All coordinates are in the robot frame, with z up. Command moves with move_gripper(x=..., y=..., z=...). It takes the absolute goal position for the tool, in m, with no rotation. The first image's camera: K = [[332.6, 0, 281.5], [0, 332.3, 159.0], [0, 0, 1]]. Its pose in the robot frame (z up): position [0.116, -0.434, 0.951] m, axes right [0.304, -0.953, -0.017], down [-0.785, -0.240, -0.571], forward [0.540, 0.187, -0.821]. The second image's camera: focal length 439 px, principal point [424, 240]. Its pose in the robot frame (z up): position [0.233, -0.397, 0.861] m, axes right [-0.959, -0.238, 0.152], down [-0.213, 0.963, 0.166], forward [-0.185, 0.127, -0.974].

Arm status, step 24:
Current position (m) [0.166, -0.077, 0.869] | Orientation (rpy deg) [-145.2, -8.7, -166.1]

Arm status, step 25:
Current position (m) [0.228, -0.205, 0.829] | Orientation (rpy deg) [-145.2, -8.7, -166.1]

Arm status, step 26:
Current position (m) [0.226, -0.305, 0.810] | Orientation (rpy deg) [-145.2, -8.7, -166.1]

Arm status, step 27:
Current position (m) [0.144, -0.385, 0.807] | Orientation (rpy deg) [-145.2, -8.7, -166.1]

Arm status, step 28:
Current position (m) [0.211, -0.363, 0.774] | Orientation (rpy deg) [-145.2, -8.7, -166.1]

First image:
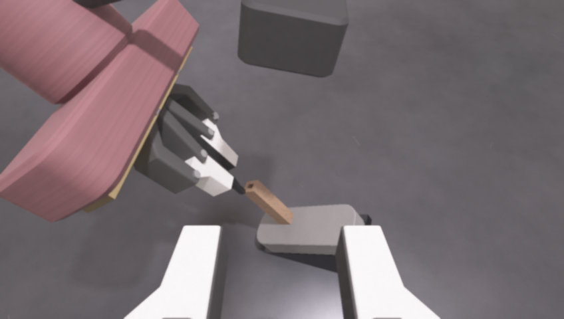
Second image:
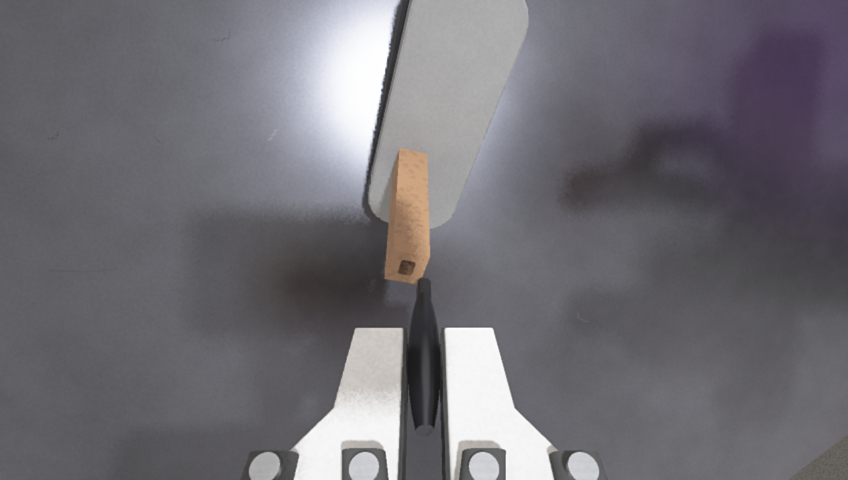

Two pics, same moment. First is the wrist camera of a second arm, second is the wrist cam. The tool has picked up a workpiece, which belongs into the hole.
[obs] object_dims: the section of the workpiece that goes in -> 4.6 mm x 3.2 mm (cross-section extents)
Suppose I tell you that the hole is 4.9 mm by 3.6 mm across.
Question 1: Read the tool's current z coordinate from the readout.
0.774 m

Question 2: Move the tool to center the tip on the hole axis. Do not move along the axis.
move_gripper(x=0.216, y=-0.366, z=0.776)

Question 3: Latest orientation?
[-145.2, -8.7, -166.1]
